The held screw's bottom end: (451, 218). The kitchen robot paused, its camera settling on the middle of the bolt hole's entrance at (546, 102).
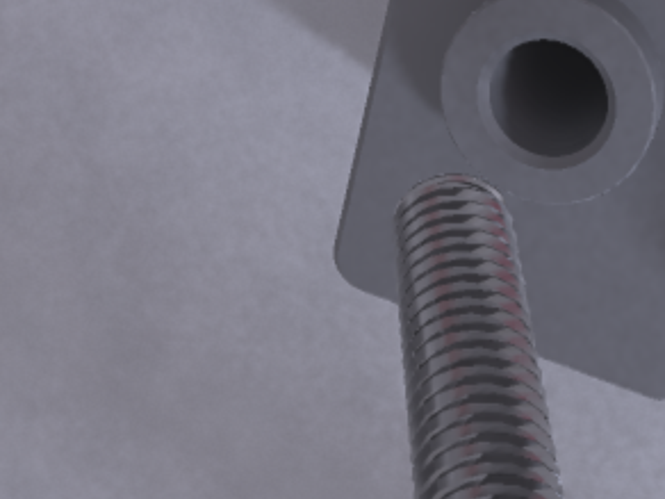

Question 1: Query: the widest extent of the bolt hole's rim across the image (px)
124 px
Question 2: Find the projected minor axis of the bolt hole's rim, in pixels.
113 px
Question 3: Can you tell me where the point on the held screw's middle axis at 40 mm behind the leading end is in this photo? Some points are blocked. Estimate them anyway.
(481, 438)
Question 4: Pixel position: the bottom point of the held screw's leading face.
(453, 260)
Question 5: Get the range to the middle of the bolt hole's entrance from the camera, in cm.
18.2 cm
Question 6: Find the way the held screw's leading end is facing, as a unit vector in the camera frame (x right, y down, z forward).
[-0.17, -0.68, 0.71]
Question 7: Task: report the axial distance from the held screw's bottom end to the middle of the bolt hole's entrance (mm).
18.7 mm
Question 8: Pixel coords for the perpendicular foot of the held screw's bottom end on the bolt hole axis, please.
(513, 149)
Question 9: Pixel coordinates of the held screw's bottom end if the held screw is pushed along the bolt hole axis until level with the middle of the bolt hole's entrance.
(487, 167)
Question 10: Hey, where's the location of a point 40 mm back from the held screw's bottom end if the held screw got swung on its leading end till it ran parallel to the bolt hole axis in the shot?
(344, 370)
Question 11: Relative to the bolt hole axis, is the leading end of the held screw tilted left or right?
left
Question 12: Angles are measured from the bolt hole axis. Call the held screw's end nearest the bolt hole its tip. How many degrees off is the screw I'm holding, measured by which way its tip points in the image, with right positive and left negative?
-20°
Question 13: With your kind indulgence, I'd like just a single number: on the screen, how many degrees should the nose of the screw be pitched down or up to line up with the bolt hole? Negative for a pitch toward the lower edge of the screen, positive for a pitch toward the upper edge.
-14°
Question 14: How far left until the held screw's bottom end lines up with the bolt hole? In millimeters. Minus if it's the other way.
-9.0
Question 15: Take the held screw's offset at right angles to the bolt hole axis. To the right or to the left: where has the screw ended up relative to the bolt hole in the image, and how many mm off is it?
To the left, 9.0 mm
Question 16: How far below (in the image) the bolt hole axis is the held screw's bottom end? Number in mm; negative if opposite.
10.3
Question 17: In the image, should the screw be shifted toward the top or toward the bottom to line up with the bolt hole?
Toward the top
